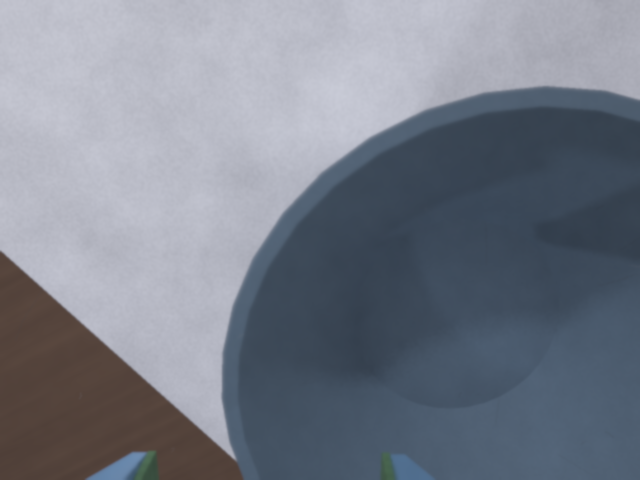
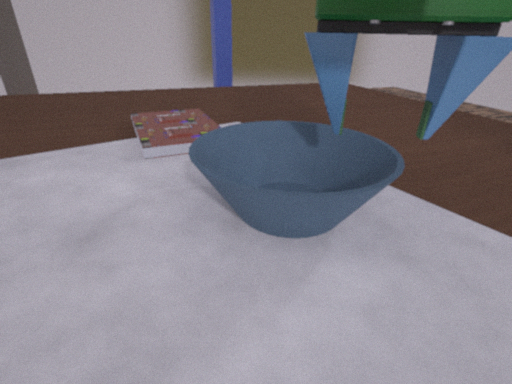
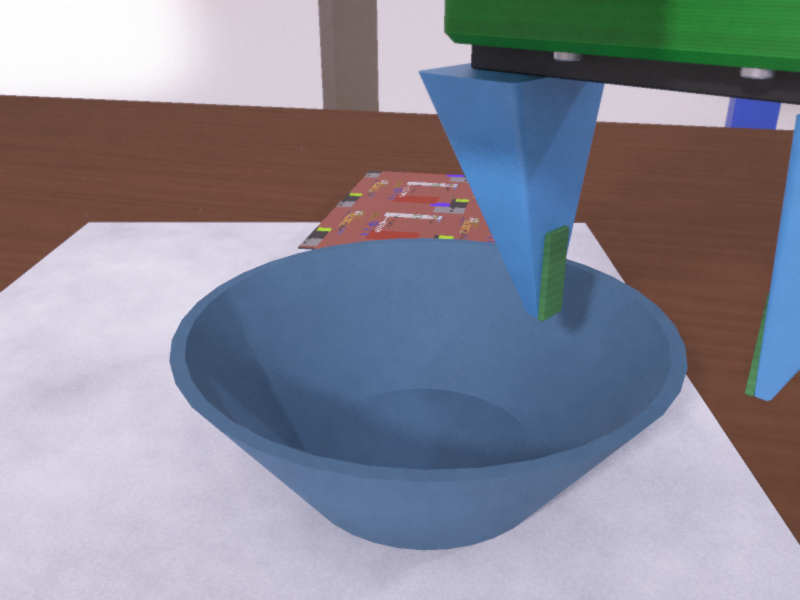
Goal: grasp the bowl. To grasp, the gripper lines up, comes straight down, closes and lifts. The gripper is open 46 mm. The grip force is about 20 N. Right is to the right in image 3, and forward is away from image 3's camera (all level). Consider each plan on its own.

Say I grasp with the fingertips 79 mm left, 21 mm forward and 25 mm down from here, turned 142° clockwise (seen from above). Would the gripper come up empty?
Yes.

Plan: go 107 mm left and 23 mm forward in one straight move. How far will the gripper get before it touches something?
All the way

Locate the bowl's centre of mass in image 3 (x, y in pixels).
[424, 403]
